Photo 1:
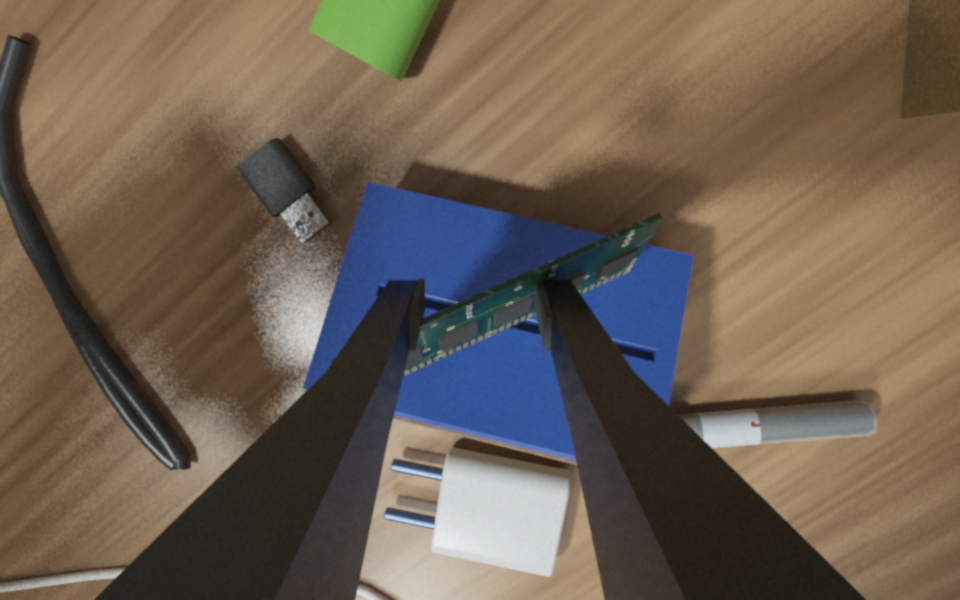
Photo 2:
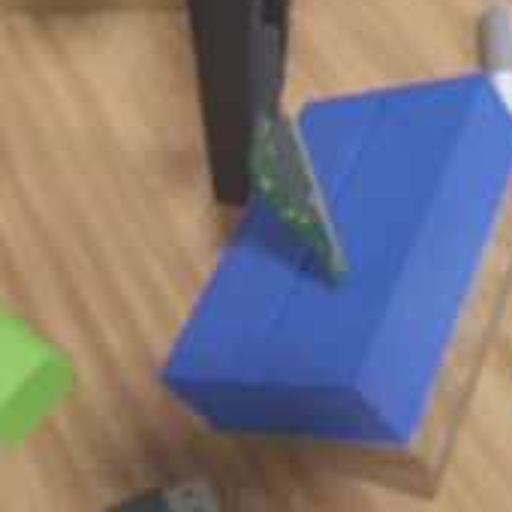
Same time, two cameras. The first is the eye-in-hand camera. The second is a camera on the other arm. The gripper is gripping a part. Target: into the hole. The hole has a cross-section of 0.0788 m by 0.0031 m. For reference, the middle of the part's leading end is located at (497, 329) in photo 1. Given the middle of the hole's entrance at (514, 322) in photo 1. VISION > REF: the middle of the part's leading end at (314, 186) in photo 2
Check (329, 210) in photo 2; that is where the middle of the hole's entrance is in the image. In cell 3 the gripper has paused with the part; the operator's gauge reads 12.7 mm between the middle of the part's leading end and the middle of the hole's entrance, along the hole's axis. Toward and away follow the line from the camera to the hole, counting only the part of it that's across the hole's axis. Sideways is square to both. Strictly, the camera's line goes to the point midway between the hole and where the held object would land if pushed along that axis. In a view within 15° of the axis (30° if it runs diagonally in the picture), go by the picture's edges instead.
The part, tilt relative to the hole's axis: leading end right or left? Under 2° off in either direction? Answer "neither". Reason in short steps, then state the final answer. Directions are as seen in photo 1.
Leading end at (497, 329)
30 mm back along its center line: (503, 287)
If it were straight, that would be at (501, 298)
The difference has a component of 1.4 px right
At about 4.75 px/mm, that's 1.4 / 4.75 = 0.3 mm
Its rear end leans asin(0.3 / 30) = 1° that way, so its leading end points left
So: neither
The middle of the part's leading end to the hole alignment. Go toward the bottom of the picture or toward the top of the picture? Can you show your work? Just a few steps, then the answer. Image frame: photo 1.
Leading end at (497, 329), hole at (514, 322)
Gap along the axis ≈ 12.7 mm
Pushed straight in, it lands at (496, 339)
Its miss has a component of 17.0 px toward the bottom of the picture
Scale that way ≈ 3.55 px/mm
Offset = 17.0 / 3.55 = 4.8 mm
So: Up
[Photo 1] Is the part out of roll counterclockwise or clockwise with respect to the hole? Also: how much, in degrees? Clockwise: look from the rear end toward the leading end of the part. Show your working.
Across its leading end, its midline runs from (363, 391) to (623, 271)
Matched to the hole, that would run from (359, 296) to (641, 362)
So it's rolled about 39° counterclockwise
So: 39° counterclockwise
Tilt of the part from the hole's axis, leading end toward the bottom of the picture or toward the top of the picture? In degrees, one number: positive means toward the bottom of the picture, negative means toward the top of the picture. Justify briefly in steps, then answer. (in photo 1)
Leading end at (497, 329)
30 mm back along its center line: (503, 287)
If it were straight, that would be at (501, 298)
The difference has a component of 11.2 px toward the top of the picture
At about 4.58 px/mm, that's 11.2 / 4.58 = 2.4 mm
Its rear end leans asin(2.4 / 30) = 5° that way, so its leading end points toward the bottom of the picture
So: 5
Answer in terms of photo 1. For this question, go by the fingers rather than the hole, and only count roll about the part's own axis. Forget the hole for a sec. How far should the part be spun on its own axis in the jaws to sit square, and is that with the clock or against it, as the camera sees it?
26 degrees with the clock
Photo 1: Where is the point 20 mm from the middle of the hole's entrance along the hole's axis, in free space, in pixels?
(519, 304)
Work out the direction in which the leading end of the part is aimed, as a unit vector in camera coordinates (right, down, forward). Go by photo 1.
[-0.01, 0.34, 0.94]
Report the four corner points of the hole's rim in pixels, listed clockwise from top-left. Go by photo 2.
(378, 102), (387, 100), (272, 337), (262, 337)
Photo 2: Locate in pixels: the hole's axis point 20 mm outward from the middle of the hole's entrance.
(286, 156)
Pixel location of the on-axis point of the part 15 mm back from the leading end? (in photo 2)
(277, 144)
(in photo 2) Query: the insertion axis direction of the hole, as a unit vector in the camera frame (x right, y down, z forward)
[0.50, 0.64, 0.58]
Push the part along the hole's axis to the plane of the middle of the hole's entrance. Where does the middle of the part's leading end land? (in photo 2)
(342, 220)
